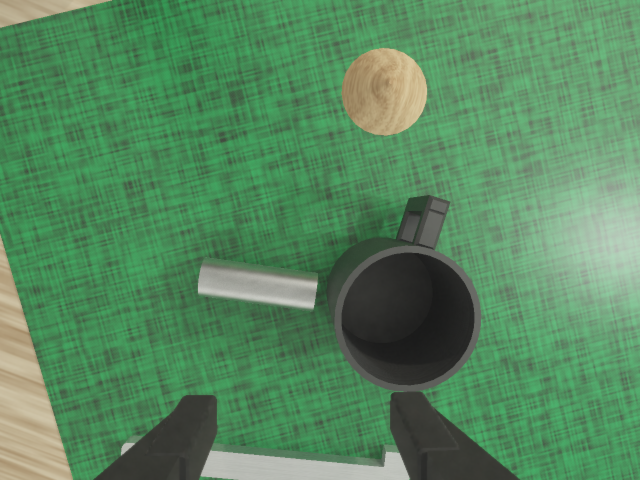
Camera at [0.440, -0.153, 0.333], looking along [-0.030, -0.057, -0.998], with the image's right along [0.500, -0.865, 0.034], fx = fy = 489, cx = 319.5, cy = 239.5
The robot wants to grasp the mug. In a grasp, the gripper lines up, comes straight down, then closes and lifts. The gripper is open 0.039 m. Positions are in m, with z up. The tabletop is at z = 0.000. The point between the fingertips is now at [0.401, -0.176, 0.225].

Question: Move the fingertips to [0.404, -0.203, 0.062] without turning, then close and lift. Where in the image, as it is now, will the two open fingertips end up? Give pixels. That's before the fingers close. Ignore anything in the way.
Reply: [313, 313] and [383, 313]

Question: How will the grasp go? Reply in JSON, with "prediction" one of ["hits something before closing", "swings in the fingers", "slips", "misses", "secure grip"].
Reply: {"prediction": "secure grip"}

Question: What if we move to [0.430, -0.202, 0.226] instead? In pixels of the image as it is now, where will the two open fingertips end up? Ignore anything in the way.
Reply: [382, 362] and [554, 359]

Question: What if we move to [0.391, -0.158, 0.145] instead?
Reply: [201, 330] and [301, 329]

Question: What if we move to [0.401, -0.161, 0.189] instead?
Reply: [193, 340] and [324, 338]
